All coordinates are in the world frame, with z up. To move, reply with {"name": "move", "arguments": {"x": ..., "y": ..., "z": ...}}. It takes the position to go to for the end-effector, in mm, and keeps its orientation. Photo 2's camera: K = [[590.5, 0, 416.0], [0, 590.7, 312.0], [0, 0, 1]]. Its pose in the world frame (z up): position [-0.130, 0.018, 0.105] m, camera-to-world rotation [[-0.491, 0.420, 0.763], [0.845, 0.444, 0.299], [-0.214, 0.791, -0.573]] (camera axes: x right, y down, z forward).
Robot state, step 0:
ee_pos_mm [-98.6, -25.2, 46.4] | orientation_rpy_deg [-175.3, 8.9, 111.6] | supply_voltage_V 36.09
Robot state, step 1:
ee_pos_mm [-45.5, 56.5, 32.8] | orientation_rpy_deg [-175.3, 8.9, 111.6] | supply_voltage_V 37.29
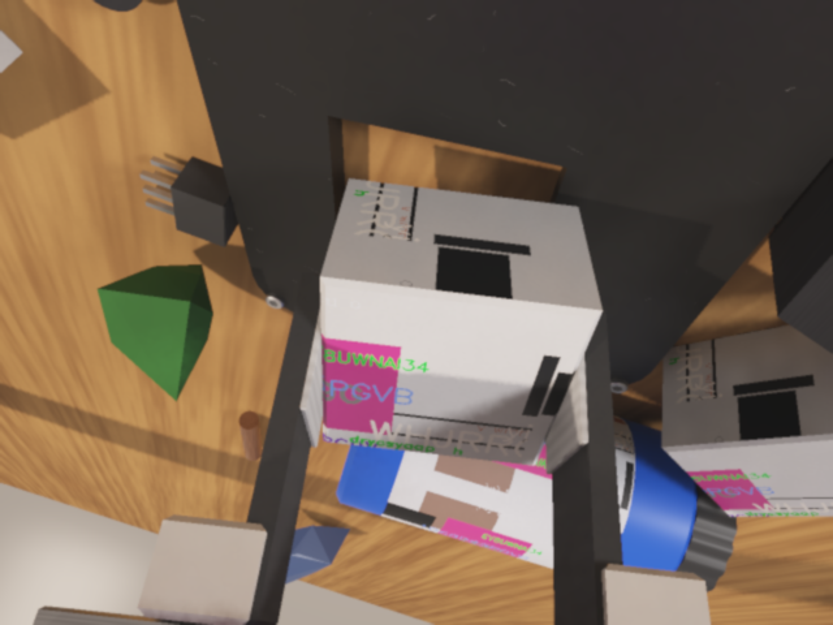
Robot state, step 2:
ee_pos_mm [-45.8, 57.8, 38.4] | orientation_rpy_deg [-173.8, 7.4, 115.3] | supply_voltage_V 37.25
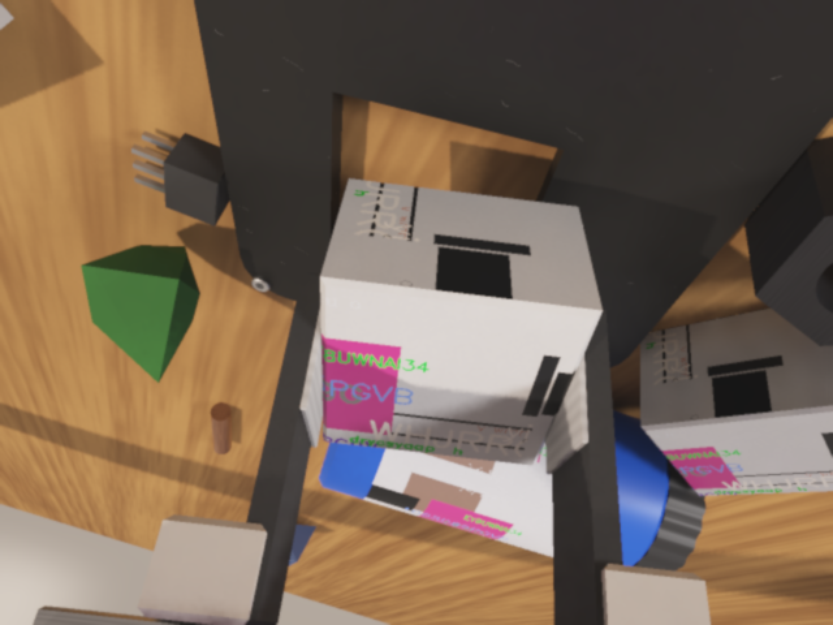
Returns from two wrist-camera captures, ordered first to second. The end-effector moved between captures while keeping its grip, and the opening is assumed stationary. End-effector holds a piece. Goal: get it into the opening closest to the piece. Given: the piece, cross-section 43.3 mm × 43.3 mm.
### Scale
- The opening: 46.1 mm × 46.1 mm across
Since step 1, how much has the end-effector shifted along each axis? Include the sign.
[-0.3, 1.3, 5.6]
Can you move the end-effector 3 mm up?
{"name": "move", "arguments": {"x": -45.8, "y": 57.8, "z": 41.4}}
